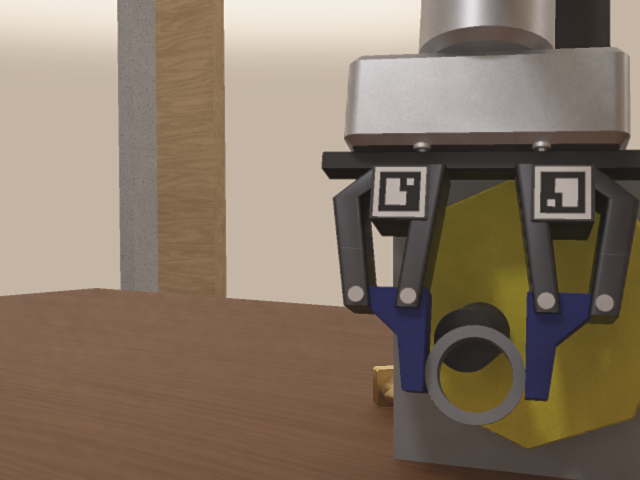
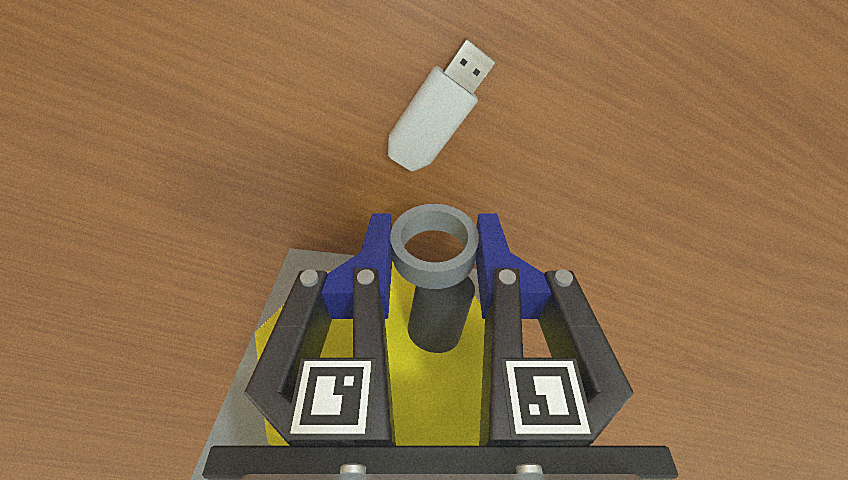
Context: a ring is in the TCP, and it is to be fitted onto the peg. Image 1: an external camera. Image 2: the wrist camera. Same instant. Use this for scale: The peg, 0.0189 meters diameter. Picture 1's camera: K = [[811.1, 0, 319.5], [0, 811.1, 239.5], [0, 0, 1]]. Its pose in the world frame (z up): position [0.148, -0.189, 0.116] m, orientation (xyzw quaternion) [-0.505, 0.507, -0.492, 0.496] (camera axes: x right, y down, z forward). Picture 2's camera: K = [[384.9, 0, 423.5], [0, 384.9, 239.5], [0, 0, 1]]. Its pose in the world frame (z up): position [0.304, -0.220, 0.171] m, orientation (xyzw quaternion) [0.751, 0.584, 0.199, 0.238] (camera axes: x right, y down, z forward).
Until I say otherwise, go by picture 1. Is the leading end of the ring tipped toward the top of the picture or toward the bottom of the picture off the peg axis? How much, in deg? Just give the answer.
Down, 14.7°
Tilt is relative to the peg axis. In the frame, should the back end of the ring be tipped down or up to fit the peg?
down
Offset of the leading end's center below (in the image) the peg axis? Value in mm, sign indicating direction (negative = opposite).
+9.6
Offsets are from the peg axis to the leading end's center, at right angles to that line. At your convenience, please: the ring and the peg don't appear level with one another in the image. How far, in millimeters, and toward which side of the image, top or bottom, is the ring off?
Toward the bottom, 9.6 mm
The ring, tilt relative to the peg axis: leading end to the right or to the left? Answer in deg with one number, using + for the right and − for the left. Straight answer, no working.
-8.9
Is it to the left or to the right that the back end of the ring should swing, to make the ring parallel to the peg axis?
Left
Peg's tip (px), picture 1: (464,340)
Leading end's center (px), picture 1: (476,376)
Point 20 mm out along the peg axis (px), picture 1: (448,351)
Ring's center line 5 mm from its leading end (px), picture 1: (475,375)
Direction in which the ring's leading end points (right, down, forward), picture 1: [0.23, 0.23, 0.95]
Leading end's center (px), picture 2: (433,254)
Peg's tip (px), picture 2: (446,284)
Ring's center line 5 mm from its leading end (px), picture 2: (434,244)
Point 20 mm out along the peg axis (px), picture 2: (459,233)
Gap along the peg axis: 4.2 mm
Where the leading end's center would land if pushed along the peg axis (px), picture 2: (431,263)
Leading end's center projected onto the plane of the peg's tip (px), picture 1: (479,374)
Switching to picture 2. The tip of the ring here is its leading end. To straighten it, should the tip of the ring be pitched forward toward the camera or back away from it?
The tip should be pitched forward toward the camera.
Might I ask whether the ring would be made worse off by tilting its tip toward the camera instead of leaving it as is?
No
